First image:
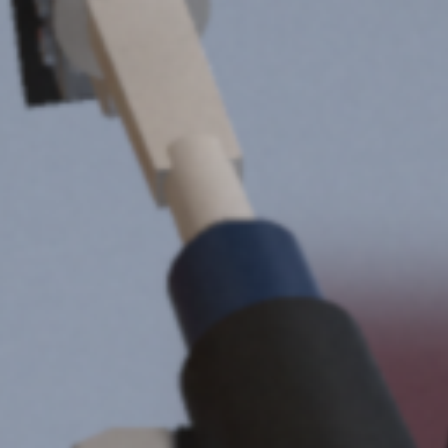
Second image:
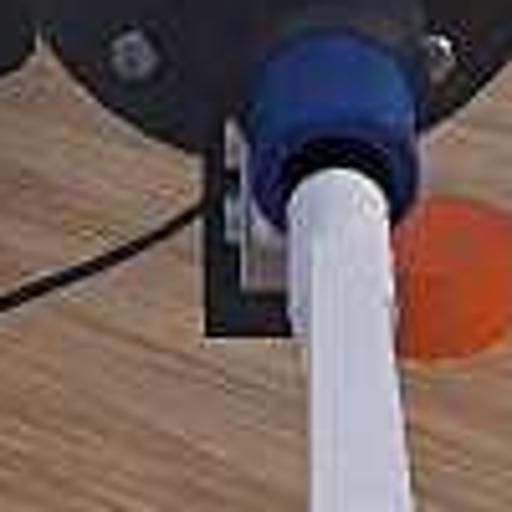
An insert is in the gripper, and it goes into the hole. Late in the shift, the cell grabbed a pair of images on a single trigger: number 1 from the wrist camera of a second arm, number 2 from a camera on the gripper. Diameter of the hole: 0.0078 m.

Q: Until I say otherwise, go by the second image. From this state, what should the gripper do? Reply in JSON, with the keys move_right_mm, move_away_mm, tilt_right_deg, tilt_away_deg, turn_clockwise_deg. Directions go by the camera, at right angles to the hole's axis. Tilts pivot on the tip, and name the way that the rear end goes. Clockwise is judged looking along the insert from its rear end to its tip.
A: {"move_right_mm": 0.0, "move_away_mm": 0.0, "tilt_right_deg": 0, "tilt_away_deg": 0, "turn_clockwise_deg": 0}
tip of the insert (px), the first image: [225, 247]
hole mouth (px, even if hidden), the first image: [234, 270]
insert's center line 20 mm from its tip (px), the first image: [174, 117]
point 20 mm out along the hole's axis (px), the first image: [181, 136]
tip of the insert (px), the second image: [337, 209]
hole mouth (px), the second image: [335, 183]
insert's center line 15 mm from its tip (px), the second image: [345, 345]
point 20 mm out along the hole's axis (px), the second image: [346, 363]
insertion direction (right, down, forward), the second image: [-0.02, -0.69, 0.72]
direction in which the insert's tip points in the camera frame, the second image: [-0.02, -0.69, 0.72]
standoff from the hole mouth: 0.3 cm
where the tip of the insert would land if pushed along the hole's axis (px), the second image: [335, 183]
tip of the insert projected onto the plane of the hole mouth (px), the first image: [234, 270]
